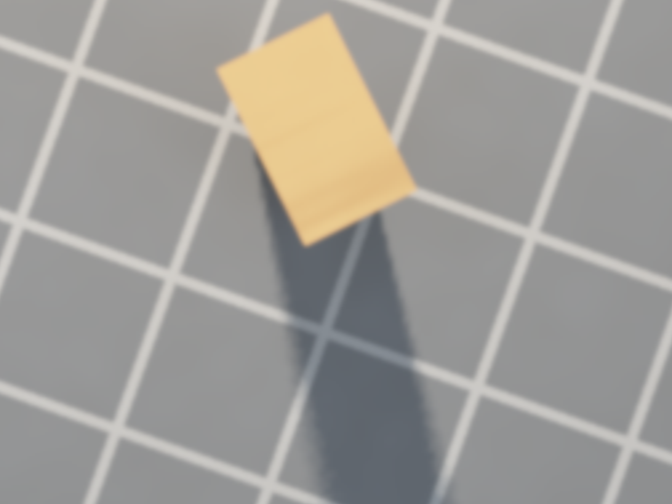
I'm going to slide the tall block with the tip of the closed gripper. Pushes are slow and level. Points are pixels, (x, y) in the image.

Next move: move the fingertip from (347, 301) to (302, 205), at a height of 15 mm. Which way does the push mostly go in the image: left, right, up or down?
up

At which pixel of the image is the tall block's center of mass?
(312, 140)

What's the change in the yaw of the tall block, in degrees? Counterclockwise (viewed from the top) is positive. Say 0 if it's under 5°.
-16
